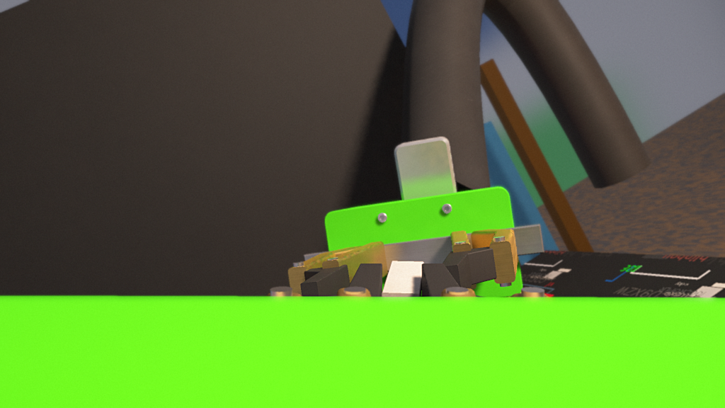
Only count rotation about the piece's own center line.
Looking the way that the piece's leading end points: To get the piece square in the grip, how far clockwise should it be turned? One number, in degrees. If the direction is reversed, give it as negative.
0
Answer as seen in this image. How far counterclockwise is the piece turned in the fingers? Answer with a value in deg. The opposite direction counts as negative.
0
